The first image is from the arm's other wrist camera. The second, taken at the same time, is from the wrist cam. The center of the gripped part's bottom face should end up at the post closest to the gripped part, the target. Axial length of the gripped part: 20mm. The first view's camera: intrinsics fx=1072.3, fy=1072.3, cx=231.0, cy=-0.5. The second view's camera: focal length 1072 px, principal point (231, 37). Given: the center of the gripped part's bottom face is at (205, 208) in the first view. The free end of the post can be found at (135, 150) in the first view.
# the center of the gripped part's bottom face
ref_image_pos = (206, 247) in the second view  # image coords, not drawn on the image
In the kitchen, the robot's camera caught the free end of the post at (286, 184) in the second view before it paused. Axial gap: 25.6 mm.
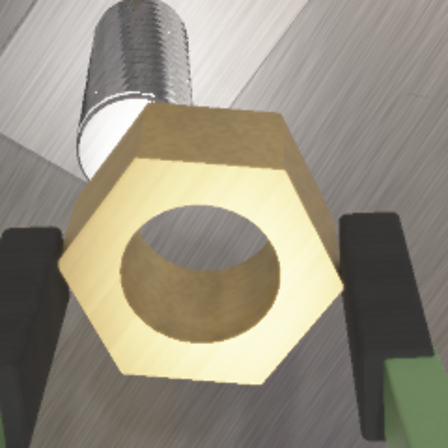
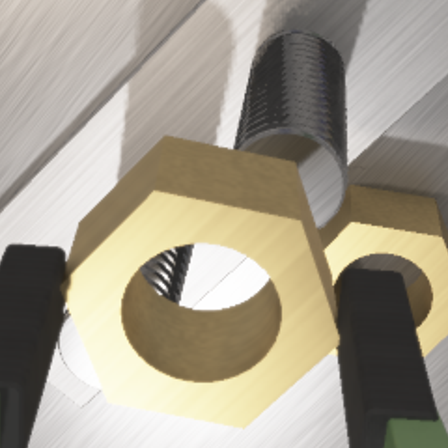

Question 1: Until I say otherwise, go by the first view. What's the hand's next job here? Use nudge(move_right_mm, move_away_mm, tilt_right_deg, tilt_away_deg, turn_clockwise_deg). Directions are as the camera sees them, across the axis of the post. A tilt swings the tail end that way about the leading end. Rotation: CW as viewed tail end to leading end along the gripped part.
nudge(-12.5, 1.3, 5, -1, 0)
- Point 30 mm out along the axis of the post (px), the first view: (131, 230)
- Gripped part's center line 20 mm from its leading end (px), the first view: (200, 274)
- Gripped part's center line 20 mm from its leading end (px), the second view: (201, 313)
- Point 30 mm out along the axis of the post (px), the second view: (278, 266)
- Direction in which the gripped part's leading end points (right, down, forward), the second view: [0.02, -0.32, 0.95]
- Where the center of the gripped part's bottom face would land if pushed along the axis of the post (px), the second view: (221, 180)
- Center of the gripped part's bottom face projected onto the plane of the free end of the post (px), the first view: (200, 142)
